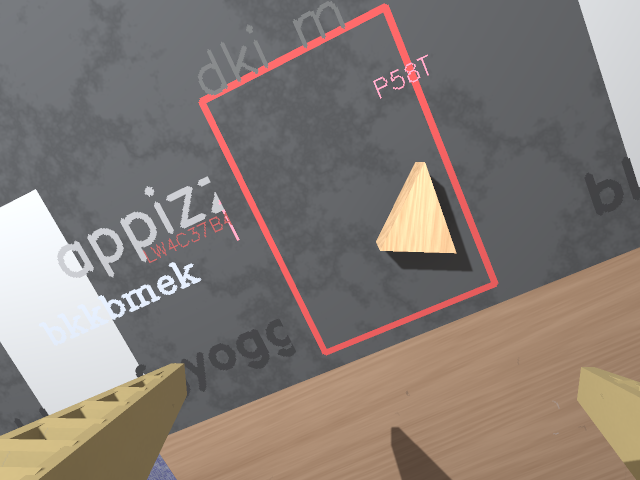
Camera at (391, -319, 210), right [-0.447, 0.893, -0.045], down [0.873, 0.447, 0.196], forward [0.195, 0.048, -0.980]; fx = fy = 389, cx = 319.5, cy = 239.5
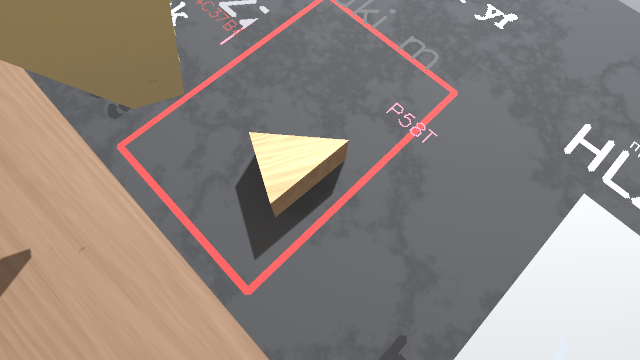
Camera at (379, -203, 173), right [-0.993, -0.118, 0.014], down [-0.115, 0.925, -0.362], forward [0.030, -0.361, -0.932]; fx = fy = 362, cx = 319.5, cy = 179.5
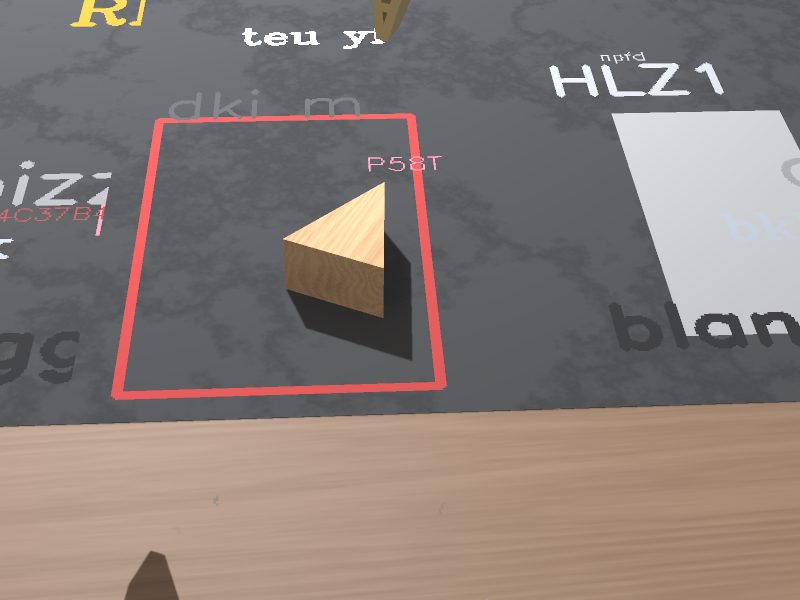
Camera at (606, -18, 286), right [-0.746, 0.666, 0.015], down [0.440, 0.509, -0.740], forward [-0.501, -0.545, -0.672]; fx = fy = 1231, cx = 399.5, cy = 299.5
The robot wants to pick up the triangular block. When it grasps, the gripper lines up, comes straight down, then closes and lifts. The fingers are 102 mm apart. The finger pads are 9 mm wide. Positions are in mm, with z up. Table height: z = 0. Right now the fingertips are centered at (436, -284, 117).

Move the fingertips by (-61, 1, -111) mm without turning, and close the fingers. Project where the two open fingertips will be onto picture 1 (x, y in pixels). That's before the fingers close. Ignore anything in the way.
(314, 167) and (517, 164)

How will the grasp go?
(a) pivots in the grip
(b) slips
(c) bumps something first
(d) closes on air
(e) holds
e
